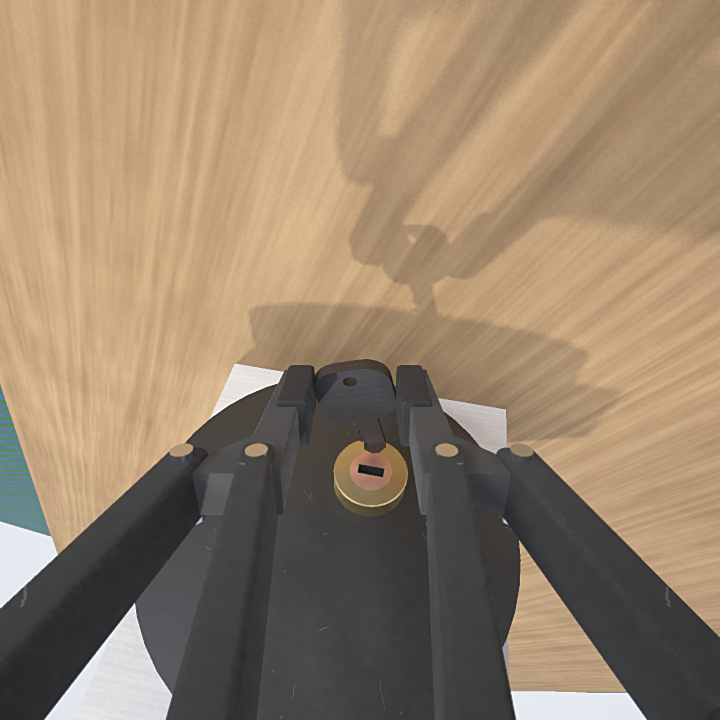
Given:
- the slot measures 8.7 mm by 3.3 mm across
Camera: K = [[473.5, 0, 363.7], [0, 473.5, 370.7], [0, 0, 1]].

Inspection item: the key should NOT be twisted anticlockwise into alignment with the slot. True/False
True

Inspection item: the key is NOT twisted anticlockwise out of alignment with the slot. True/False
False

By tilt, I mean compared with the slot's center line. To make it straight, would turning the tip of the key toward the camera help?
No

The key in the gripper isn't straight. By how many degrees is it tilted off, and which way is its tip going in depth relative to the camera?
2.8°, tip toward the camera

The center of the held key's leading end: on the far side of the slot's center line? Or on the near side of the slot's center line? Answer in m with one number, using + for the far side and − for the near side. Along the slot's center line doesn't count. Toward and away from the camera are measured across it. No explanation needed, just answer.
0.006

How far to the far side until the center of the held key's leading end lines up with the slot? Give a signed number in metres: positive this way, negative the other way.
-0.006

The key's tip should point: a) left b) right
a
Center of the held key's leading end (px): (375, 449)
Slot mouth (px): (370, 470)
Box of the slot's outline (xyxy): [357, 463, 384, 477]
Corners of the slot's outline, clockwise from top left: (359, 463), (384, 468), (383, 477), (357, 472)
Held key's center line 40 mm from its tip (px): (348, 371)
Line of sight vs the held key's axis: 34.7°
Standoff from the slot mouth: 0.003 m
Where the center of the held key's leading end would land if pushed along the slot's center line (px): (375, 454)
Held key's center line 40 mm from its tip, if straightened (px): (384, 377)
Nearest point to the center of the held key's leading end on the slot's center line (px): (371, 466)
